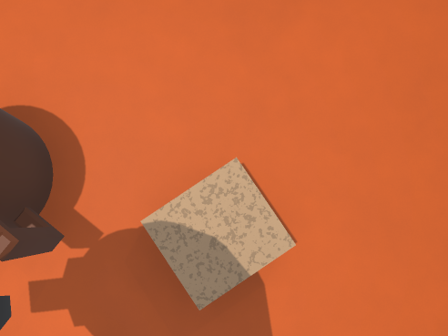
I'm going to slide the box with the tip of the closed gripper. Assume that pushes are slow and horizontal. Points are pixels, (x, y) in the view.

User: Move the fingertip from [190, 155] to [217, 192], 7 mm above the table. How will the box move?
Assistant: It slides, and turns clockwise by about 15° (seen from above).

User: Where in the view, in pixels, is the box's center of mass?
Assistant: [216, 232]

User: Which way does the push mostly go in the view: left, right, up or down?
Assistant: down
